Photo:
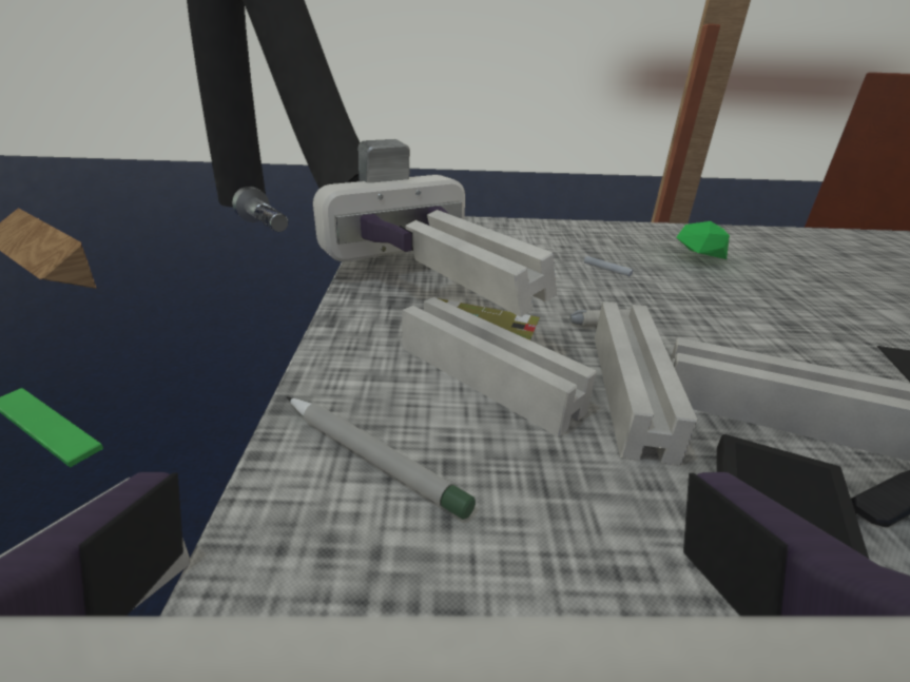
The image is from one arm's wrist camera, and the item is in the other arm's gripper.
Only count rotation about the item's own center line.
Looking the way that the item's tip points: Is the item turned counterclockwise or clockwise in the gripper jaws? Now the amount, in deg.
clockwise, 16°
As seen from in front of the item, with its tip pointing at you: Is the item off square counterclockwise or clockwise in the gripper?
counterclockwise
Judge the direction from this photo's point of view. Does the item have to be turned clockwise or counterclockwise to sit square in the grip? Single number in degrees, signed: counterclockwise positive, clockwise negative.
-16
